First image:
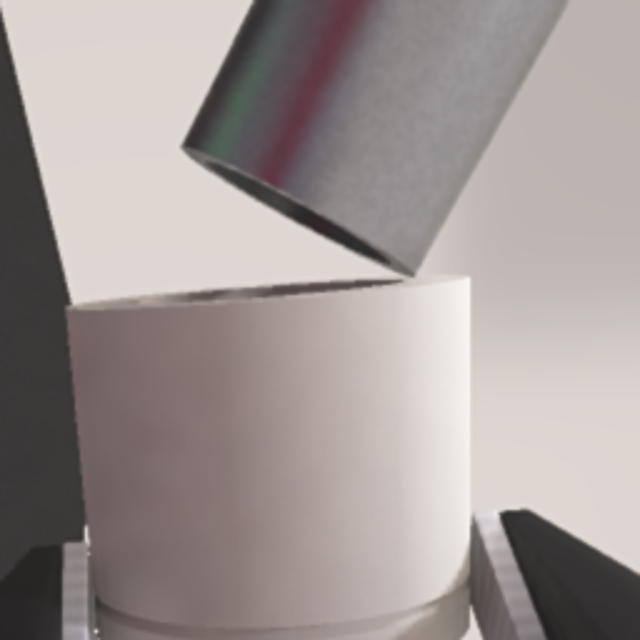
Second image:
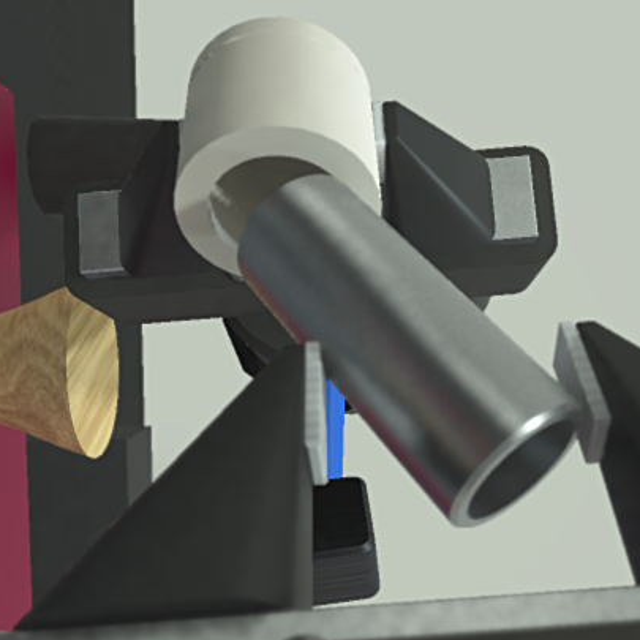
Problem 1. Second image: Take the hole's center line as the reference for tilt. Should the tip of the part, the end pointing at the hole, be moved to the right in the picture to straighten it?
Yes
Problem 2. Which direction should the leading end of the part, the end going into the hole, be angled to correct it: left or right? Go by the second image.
right
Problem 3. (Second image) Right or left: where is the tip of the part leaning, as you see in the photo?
left
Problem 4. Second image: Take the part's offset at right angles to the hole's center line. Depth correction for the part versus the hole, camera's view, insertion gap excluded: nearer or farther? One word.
farther
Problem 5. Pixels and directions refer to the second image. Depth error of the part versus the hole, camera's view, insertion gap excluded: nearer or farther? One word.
nearer
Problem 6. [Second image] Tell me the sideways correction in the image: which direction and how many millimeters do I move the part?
Left, 3.1 mm
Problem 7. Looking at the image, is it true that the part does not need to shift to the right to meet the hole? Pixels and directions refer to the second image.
Yes
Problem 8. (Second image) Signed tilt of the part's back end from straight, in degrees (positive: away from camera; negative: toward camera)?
-4.5°
